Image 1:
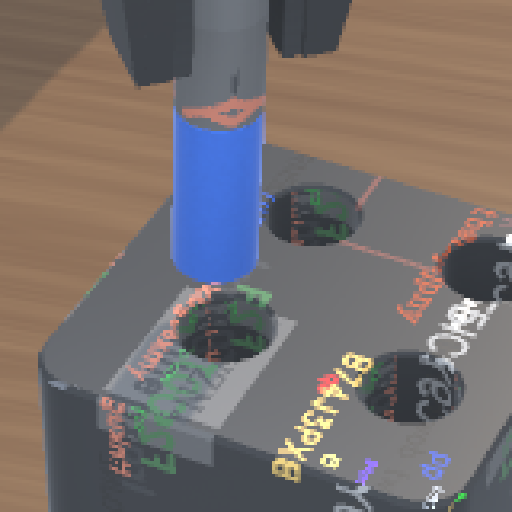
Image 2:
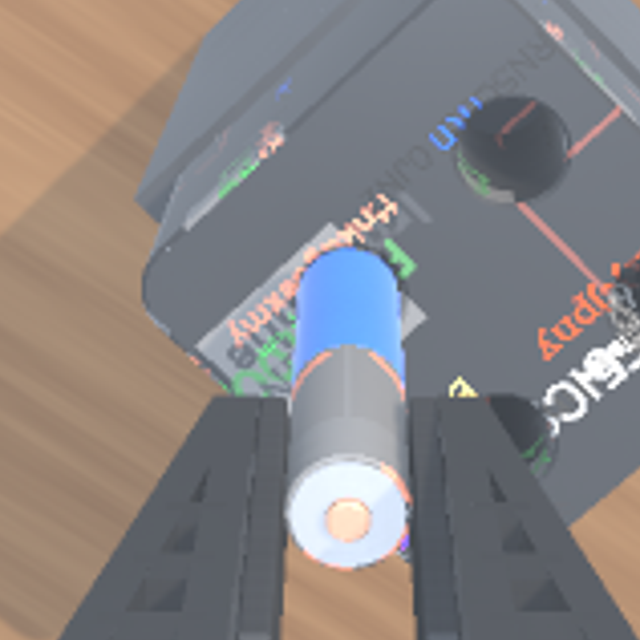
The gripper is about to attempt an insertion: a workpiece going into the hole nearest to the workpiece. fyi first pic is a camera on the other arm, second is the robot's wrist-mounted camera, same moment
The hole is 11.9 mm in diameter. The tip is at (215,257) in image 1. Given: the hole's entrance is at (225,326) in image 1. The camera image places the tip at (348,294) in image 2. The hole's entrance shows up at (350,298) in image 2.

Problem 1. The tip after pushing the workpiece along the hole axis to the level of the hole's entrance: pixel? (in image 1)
(215,308)
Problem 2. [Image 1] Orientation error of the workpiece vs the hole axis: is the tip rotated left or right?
left
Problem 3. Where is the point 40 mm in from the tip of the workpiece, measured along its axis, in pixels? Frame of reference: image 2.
(348,490)
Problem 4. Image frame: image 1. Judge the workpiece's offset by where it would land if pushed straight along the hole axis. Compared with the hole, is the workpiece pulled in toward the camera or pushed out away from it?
Pushed out
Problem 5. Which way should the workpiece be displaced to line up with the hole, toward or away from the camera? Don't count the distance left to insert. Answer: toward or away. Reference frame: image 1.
toward
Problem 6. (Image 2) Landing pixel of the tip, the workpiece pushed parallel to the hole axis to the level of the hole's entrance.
(350,266)
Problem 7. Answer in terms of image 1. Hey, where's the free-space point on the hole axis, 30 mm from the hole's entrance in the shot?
(222,127)
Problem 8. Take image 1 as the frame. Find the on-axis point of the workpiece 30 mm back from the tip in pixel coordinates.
(220,55)
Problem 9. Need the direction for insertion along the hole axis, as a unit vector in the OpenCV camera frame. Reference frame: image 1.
[0.01, 0.79, 0.61]
